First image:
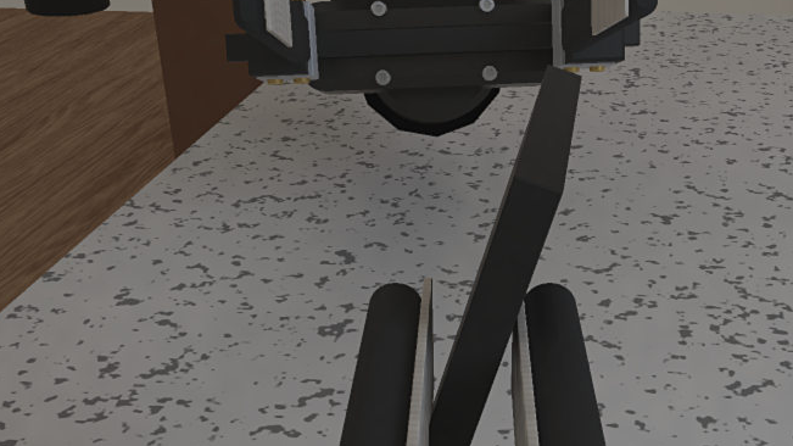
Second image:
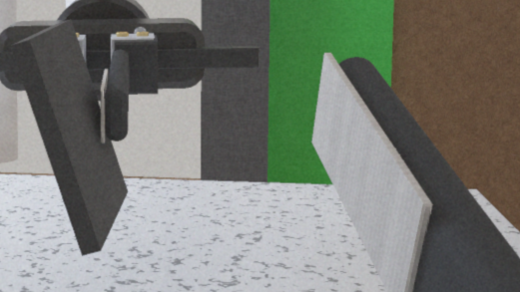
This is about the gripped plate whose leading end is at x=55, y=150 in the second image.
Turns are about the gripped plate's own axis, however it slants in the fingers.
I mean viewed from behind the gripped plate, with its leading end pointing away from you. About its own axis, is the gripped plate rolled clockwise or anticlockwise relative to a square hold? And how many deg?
Clockwise, 17.2 degrees
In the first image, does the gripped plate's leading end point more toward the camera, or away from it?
Away
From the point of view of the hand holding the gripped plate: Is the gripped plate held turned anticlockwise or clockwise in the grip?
Clockwise
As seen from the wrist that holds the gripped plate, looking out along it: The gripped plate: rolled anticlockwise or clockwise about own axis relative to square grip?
Clockwise
